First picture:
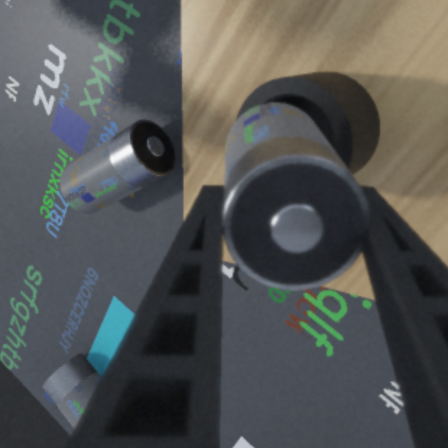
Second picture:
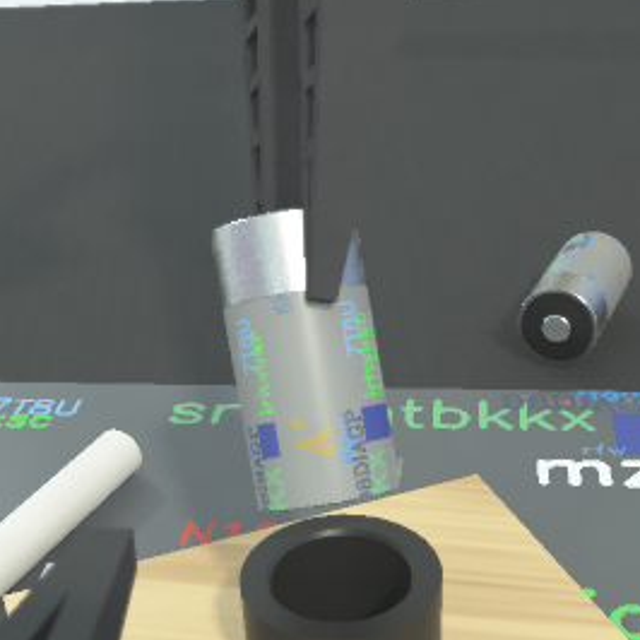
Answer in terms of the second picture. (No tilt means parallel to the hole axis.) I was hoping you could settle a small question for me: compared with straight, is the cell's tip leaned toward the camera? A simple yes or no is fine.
Yes

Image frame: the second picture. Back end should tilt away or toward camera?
toward

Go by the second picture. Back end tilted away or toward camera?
away

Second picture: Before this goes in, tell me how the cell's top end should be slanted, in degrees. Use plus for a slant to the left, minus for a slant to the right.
-7°

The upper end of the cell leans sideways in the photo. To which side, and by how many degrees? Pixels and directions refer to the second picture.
Left, 7°

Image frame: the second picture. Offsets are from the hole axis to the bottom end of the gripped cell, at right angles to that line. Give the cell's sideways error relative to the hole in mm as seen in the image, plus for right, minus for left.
-1.4 mm

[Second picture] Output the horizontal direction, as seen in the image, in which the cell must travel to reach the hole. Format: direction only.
right

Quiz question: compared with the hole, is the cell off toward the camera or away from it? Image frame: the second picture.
Away from it

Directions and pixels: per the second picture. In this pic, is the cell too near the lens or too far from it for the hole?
Too far
